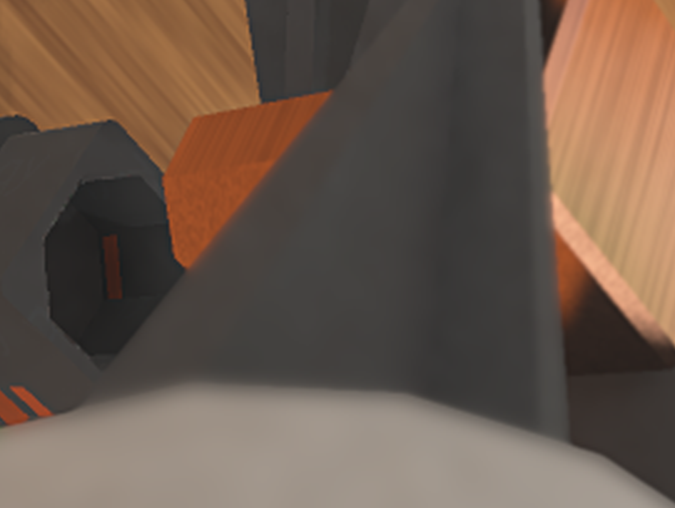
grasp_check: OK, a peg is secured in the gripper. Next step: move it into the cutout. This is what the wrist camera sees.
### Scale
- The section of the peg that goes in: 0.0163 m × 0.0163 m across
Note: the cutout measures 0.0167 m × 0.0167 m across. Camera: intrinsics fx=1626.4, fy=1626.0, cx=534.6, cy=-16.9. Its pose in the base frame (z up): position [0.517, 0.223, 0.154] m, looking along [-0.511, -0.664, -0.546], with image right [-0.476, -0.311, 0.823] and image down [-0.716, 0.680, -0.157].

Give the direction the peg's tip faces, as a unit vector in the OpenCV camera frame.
[-0.83, 0.18, 0.52]
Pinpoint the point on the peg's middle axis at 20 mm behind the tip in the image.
(403,178)
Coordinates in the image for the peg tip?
(226,204)
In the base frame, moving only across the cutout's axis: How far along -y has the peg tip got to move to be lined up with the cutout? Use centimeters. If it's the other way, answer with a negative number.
-0.41
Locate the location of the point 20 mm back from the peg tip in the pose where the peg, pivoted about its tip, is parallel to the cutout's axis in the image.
(400,184)
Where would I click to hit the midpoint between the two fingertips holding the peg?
(536,113)
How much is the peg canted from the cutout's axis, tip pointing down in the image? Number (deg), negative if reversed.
1
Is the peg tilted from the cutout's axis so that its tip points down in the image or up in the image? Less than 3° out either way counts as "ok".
ok
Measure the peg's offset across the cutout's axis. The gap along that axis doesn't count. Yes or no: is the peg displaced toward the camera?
No
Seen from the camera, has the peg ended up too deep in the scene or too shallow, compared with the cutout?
Too deep
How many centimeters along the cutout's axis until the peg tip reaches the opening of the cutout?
1.28 cm
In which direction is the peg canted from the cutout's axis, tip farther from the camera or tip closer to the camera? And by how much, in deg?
1° closer
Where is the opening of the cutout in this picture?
(123,267)
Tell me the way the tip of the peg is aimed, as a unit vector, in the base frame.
[0.00, 0.03, -1.00]
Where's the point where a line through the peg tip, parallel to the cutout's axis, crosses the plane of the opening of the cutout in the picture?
(128,216)
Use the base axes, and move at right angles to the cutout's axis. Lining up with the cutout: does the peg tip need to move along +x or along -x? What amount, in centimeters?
0.25 cm -x
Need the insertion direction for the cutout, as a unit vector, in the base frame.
[0.00, 0.00, -1.00]
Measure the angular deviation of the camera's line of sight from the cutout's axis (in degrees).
42
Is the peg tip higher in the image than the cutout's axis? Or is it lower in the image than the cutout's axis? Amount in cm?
0.46 cm higher
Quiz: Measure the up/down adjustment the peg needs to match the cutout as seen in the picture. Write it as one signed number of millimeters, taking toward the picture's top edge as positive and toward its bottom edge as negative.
-4.6 mm
